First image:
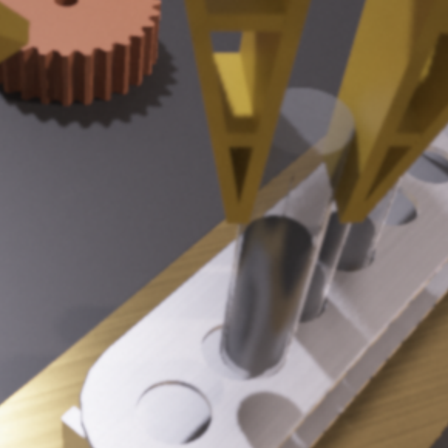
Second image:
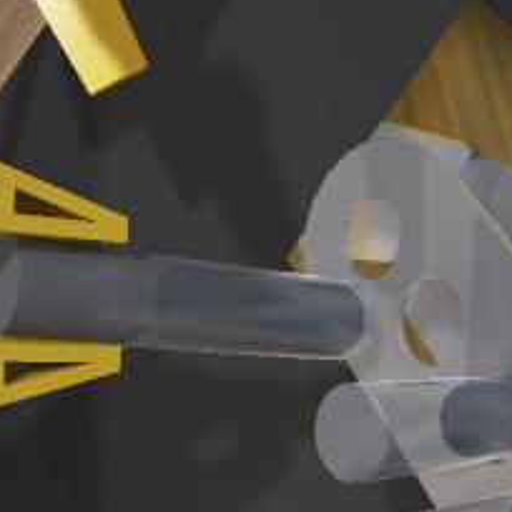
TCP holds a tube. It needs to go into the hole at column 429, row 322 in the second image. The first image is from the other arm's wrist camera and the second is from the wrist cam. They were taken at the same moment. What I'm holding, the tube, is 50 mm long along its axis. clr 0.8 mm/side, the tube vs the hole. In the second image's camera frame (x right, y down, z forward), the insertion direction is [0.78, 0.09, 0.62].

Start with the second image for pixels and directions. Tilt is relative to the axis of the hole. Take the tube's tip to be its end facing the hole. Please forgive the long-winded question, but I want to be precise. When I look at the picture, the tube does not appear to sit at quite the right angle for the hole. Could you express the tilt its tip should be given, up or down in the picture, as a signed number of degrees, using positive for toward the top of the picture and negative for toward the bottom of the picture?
+3°

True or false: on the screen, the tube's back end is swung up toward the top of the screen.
True

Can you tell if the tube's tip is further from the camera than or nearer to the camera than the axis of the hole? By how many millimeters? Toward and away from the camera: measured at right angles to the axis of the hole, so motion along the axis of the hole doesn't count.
7.0 mm further

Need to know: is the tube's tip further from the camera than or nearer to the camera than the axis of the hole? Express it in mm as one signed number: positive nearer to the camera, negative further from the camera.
-7.0

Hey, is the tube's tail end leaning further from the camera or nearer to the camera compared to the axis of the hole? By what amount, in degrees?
4 degrees further

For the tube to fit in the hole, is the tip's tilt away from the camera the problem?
No
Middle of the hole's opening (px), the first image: [237, 350]
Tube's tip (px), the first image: [252, 352]
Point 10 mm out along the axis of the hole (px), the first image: [245, 315]
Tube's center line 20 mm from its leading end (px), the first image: [269, 278]
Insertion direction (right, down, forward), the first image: [-0.04, 0.63, 0.77]
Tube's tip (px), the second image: [348, 320]
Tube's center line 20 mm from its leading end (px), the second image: [229, 309]
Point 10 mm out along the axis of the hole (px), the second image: [381, 320]
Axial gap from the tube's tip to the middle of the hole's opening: 9.1 mm
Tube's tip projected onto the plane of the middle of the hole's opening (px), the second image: [392, 322]
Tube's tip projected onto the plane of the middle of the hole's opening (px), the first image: [244, 384]

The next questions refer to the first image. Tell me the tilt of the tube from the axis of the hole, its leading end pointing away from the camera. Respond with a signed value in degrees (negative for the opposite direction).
5

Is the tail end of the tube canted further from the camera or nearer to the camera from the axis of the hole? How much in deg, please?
5 degrees nearer
